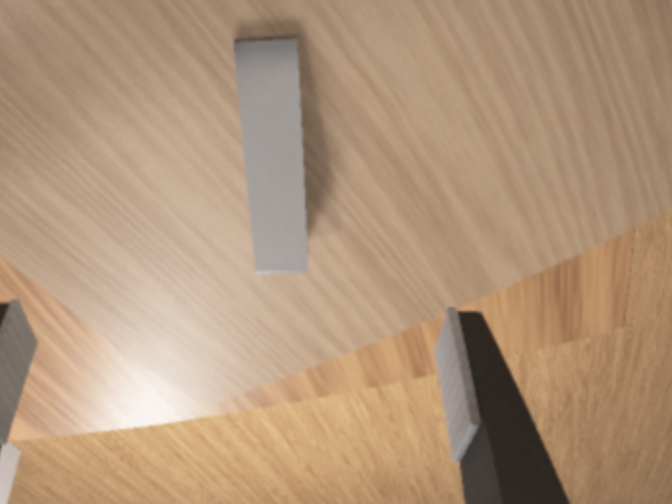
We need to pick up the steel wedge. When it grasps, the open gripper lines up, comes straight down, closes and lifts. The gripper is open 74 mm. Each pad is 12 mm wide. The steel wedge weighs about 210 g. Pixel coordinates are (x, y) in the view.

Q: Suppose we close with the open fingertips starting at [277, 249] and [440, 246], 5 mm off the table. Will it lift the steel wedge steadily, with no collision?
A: No
